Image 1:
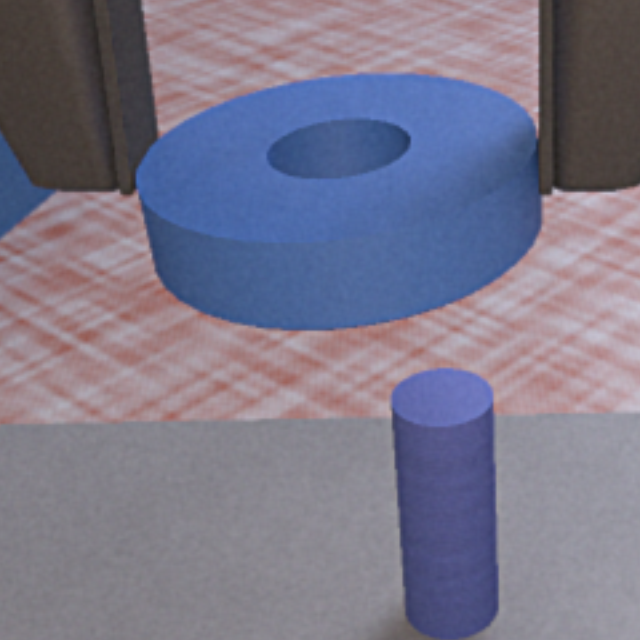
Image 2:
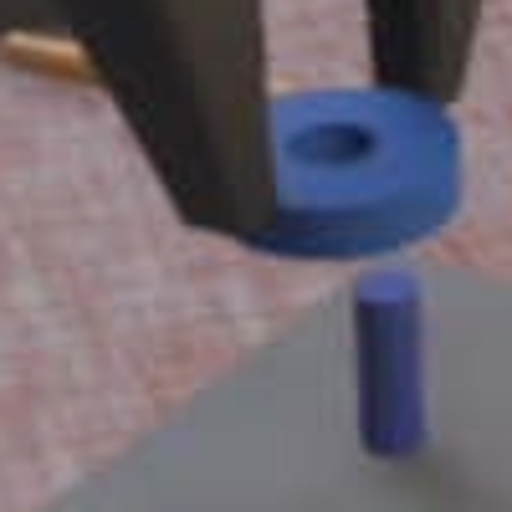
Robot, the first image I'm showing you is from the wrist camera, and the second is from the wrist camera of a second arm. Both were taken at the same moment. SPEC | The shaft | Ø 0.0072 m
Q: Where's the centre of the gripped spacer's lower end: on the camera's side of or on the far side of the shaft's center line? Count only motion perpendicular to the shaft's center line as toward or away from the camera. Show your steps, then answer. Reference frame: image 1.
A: Image 1: lower end at (351,230), shaft at (442,396)
Image 2: lower end at (335,198), shaft at (386,285)
Let g be the gap along the axis, d the offset away from image 1's camera, and s the offset to the right in image 1
s ≈ -5.5 mm
In image 1 it looks 11.4 mm out along the axis: 0.83 g + 0.56 d + 0.02 s = 11.4
In image 2 it looks -4.8 mm across the axis (right is positive): -0.88 d + 0.47 s = -4.8
Solving: g = 12.2 mm, d = 2.5 mm
Answer: far side
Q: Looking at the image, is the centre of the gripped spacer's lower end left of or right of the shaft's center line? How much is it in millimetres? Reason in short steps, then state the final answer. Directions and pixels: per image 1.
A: Lower end at (351,230), shaft at (442,396)
Gap along the axis ≈ 12.2 mm
Pushed straight on, it lands at (363,382)
Its miss has a component of 78.1 px left
Scale that way ≈ 14.23 px/mm
Offset = 78.1 / 14.23 = 5.5 mm
Answer: 5.5 mm left
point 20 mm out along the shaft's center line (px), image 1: (429,134)
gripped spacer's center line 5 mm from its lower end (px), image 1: (341,163)
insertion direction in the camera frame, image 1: [0.00, 0.88, 0.48]
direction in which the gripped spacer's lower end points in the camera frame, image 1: [0.06, 0.87, 0.48]
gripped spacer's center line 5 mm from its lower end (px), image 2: (332,154)
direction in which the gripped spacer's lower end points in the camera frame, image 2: [0.04, 0.80, 0.60]
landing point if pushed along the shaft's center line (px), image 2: (341,303)
